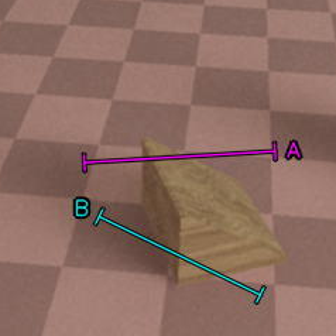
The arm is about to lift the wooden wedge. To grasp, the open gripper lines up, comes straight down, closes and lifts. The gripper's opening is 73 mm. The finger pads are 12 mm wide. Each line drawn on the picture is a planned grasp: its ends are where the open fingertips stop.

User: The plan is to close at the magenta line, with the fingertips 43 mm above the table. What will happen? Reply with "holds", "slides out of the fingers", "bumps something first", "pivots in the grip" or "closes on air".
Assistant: closes on air
